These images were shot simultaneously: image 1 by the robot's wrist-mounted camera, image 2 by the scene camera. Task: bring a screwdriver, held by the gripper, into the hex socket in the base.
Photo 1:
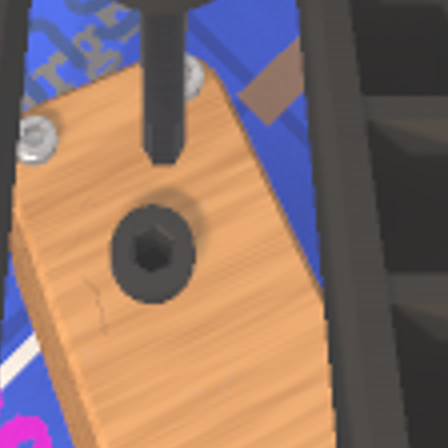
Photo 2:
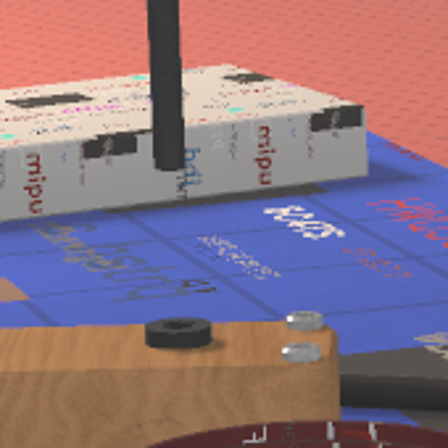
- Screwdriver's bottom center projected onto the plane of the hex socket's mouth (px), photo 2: (176, 327)
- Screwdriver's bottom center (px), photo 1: (163, 147)
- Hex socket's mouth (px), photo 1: (152, 248)
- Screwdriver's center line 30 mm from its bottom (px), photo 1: (163, 16)
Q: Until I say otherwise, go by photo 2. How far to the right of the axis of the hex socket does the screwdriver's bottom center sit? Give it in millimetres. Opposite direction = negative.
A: -0.2
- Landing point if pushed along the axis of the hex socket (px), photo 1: (163, 244)
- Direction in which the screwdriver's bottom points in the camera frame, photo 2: [0.05, 0.99, 0.16]
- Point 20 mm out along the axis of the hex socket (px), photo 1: (152, 176)
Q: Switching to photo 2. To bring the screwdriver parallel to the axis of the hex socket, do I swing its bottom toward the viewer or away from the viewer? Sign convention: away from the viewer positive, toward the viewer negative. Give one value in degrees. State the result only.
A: 0
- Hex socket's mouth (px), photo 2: (178, 325)
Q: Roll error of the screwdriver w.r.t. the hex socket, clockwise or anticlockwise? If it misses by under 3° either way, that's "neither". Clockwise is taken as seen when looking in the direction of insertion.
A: Clockwise
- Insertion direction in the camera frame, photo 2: [0.05, 0.99, 0.16]
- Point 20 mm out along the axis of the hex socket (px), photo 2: (173, 205)
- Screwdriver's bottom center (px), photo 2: (170, 168)
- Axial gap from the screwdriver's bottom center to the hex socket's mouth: 26.3 mm
